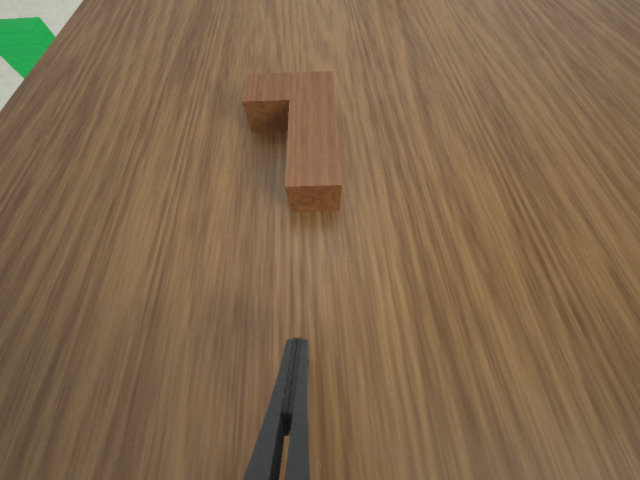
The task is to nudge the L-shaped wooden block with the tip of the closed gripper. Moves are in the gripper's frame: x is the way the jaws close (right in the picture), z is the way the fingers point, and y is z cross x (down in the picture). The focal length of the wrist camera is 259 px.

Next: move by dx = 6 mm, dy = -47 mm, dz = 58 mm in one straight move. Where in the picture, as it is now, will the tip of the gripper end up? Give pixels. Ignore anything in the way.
(318, 181)

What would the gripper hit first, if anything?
The L-shaped wooden block
